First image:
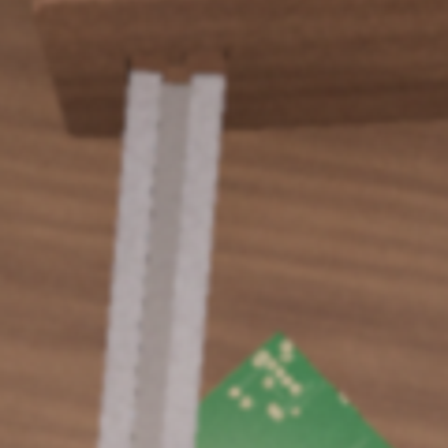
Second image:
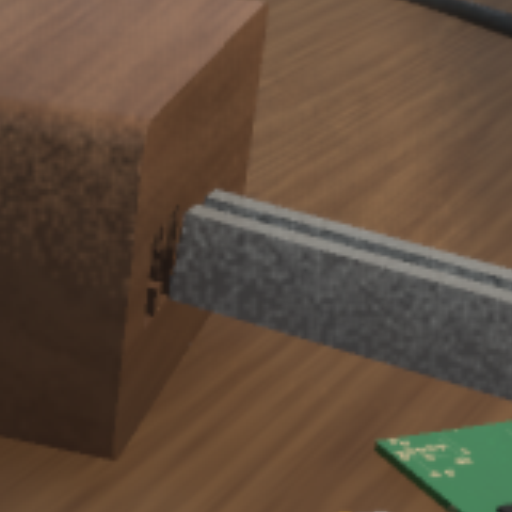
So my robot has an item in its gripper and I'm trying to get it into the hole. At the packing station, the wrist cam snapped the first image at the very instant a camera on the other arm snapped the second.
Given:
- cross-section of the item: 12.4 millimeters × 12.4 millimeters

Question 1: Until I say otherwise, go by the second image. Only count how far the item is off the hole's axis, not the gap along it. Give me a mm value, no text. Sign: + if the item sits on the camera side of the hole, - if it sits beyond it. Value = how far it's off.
1.5
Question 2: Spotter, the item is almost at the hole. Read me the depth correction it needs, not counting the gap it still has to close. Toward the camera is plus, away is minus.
-1.5 mm
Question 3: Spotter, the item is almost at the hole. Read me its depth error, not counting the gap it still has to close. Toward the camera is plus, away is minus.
+1.5 mm
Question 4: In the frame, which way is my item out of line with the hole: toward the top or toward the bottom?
top
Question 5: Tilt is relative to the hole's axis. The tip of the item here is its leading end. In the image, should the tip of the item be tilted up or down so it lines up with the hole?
down
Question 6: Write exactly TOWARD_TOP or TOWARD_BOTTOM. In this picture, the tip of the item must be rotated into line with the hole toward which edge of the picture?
TOWARD_BOTTOM
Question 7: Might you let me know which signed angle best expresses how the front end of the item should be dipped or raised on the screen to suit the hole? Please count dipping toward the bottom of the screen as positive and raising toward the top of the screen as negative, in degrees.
+6°
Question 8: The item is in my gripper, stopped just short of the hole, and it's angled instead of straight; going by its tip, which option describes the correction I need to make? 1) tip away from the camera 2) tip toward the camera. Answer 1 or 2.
2
